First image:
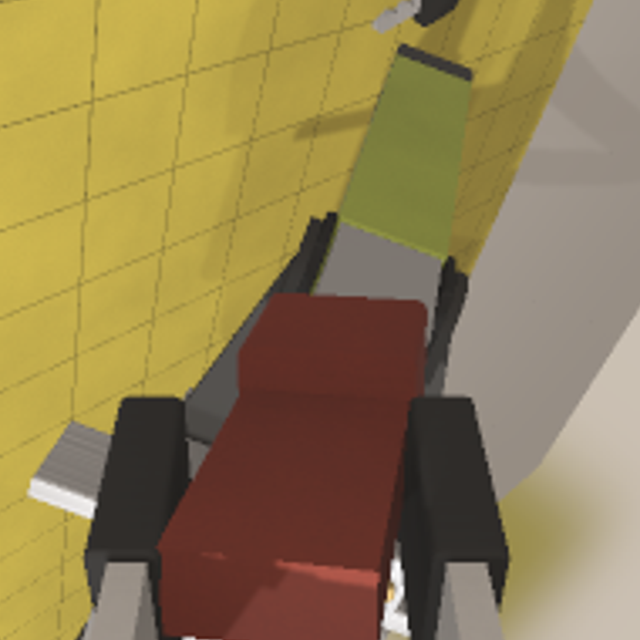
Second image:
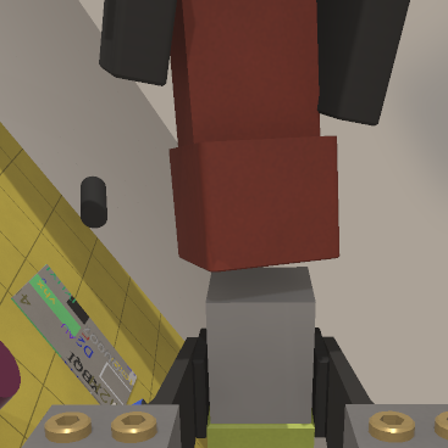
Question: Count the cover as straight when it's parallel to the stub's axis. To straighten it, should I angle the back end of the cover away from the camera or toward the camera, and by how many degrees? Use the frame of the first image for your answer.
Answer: Away from the camera, 10 degrees

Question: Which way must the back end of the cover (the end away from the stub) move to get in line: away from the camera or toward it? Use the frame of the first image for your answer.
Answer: Away from the camera

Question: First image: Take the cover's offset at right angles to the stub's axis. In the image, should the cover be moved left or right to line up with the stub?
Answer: Right

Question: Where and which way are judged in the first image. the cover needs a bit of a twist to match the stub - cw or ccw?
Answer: cw

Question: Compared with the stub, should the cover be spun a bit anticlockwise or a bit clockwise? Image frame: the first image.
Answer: clockwise

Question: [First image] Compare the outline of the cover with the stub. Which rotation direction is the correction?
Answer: Clockwise

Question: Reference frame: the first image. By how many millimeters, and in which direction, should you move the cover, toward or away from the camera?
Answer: 2 mm away from the camera
